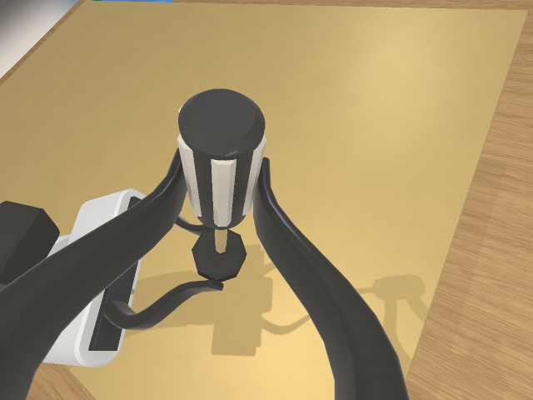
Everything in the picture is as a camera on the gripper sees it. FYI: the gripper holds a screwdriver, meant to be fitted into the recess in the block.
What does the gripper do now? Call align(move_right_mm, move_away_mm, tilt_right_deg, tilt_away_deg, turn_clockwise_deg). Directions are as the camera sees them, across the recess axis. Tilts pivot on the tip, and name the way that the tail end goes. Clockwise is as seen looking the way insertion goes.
align(0.0, 0.0, 0, 0, 0)
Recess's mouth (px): (220, 249)
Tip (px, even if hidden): (220, 248)
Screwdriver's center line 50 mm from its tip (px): (221, 219)
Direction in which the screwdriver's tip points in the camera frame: [-0.14, 0.44, 0.88]
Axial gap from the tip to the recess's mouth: 1.9 mm
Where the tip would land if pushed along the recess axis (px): (220, 249)
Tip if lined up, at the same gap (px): (220, 248)
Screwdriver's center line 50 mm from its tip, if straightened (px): (221, 219)
